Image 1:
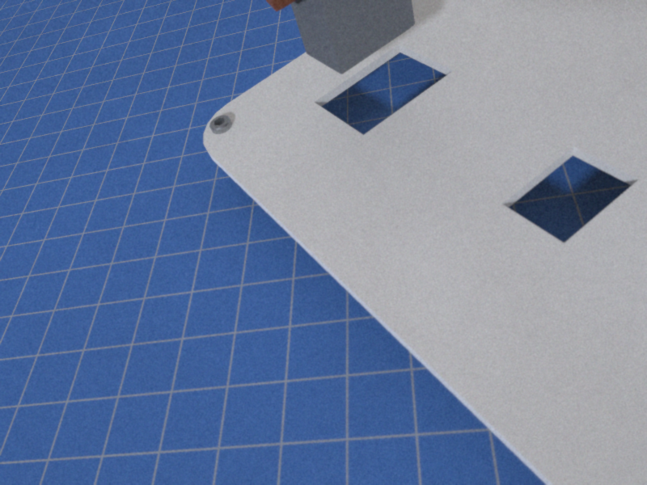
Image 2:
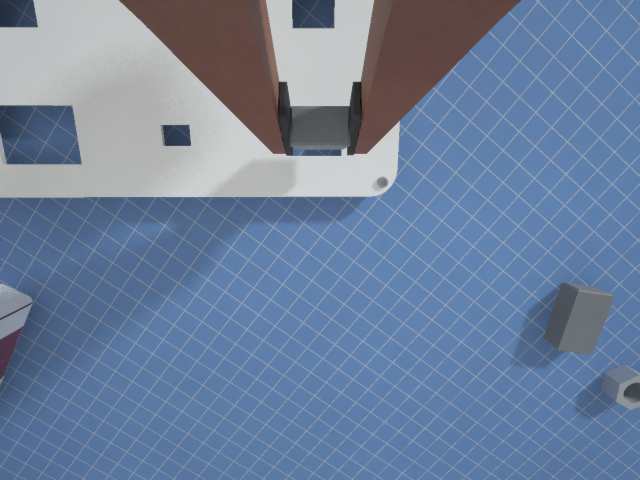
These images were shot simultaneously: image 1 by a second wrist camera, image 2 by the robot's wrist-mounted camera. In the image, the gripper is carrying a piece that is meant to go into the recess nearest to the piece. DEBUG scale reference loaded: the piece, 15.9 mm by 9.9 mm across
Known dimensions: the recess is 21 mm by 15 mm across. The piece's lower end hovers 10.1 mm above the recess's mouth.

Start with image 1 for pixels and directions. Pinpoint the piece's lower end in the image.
[360, 42]

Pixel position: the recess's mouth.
[382, 86]

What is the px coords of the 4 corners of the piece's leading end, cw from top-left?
[313, 56], [377, 14], [409, 28], [342, 74]

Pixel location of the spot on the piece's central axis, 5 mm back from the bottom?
[354, 16]

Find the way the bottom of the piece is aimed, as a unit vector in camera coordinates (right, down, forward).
[0.25, 0.61, 0.75]

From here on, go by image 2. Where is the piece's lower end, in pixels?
[319, 134]

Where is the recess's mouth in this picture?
[313, 135]

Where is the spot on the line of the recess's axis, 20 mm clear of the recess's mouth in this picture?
[313, 130]

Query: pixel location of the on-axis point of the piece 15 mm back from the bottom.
[319, 130]

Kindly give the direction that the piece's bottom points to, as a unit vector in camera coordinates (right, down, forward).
[-0.01, -0.22, 0.97]

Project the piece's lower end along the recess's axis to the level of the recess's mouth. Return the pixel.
[319, 136]

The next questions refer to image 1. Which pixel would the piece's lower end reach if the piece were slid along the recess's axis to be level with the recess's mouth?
[372, 91]

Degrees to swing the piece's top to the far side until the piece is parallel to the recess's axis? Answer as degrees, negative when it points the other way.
0

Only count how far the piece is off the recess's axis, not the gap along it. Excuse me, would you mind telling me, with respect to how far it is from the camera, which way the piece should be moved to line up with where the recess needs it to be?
Farther from the camera
